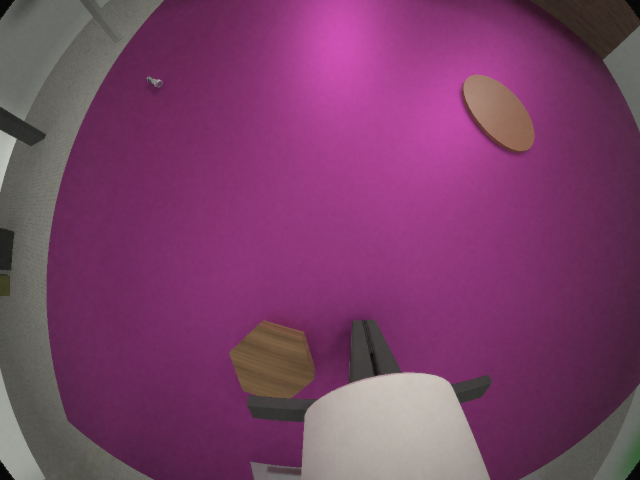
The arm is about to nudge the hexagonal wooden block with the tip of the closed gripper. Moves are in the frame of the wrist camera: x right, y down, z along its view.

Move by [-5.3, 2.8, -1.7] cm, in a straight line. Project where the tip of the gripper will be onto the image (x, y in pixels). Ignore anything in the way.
[280, 377]

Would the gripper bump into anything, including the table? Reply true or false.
true
